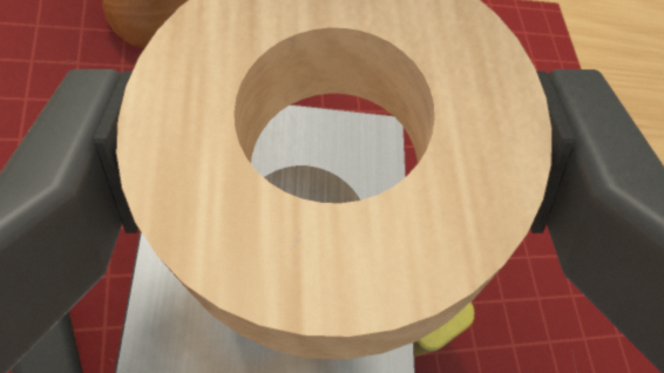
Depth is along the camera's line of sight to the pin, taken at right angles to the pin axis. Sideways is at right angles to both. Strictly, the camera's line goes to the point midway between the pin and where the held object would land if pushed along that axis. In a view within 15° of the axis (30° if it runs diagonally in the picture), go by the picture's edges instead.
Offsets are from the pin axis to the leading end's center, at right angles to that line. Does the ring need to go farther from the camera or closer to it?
Closer to the camera, by 6 mm.
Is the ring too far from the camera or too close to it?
Too far from the camera, by 6 mm.
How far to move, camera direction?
6 mm toward the camera.
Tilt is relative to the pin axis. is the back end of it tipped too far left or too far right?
left
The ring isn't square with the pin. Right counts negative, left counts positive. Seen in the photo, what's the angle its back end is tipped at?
10.7°
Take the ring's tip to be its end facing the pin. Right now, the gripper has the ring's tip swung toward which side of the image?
Right
